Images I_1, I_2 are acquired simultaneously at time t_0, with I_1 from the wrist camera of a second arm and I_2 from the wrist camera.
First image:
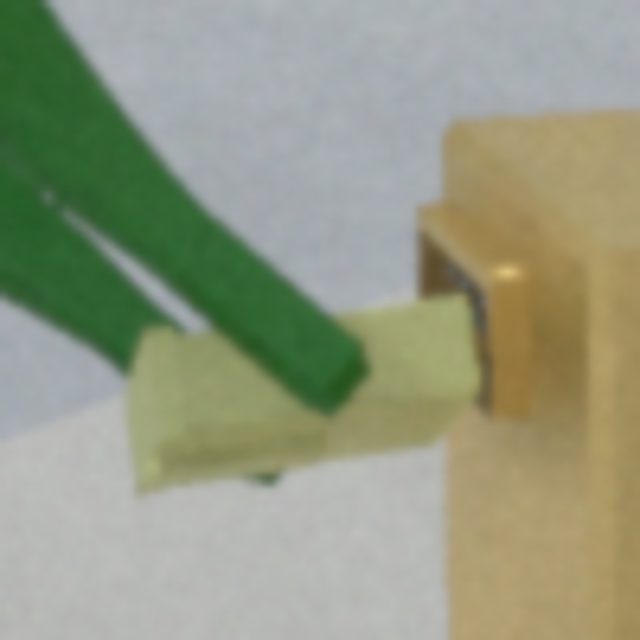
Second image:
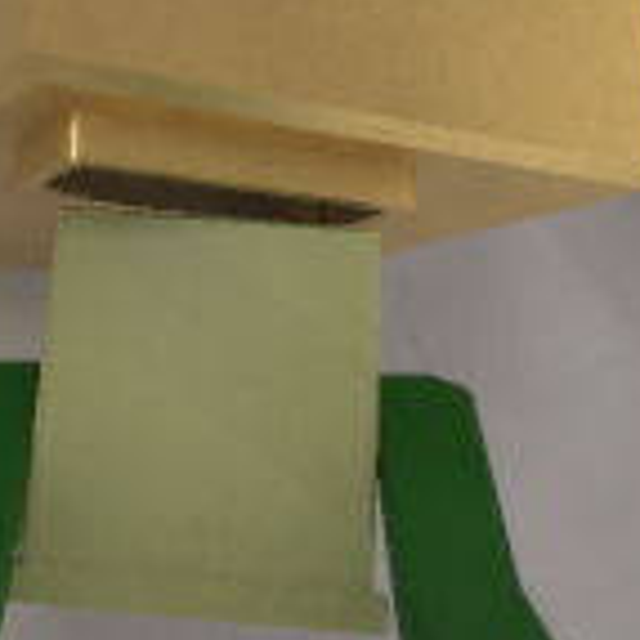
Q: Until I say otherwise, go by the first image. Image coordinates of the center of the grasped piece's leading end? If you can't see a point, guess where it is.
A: [451, 372]

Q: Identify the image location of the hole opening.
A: [451, 308]

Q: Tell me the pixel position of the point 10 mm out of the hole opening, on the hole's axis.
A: [327, 317]

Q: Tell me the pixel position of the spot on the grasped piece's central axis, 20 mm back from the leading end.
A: [197, 408]

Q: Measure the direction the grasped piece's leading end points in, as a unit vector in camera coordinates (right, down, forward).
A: [0.96, -0.09, 0.28]

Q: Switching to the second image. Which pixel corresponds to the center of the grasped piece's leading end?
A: [219, 224]

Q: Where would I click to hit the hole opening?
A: [215, 200]

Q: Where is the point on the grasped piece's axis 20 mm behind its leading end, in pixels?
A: [198, 535]

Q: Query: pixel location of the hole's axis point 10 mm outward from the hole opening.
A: [209, 353]

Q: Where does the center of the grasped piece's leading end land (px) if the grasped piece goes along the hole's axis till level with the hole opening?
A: [219, 215]

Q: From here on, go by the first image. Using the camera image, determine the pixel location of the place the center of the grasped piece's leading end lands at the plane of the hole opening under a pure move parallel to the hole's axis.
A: [460, 371]

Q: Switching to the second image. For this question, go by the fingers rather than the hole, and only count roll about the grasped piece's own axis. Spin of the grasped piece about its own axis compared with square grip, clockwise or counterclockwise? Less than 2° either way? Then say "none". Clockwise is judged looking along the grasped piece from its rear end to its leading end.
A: none

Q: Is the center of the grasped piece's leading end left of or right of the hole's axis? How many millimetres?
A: 0 mm

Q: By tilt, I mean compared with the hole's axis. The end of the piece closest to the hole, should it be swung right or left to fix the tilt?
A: It should be swung left.

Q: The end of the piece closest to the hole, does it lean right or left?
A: It leans right.

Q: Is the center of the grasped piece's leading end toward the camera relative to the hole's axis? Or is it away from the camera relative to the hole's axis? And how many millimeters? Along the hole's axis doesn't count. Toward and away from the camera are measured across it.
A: Away, 5 mm

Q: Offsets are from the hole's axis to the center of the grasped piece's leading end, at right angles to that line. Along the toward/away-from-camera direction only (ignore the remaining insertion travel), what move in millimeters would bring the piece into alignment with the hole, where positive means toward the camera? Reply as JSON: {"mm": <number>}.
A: {"mm": 5}

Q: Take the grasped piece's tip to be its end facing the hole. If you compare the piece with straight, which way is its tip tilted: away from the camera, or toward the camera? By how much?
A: Toward the camera, 3 degrees

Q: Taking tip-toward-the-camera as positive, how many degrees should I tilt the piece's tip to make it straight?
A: -3 degrees

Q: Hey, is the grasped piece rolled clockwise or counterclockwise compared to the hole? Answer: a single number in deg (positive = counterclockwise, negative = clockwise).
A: 27

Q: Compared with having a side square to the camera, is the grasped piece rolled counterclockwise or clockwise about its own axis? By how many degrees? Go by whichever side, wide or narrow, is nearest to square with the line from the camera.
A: 0°

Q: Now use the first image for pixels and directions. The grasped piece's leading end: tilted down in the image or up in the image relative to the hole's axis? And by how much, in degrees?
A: Up, 3°

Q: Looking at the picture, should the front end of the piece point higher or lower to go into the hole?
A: lower

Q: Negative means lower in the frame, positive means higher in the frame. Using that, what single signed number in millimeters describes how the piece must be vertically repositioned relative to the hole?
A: +5 mm

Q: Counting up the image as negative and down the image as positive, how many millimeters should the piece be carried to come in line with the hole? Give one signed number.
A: -5 mm
